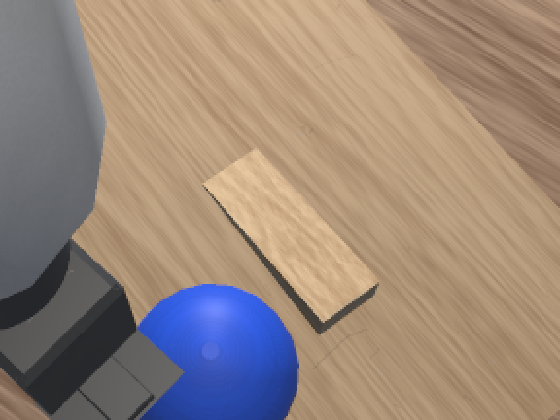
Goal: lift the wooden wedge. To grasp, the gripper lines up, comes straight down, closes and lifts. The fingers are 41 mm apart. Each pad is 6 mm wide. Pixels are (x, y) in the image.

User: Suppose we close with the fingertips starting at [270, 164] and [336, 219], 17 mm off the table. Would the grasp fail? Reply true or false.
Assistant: true
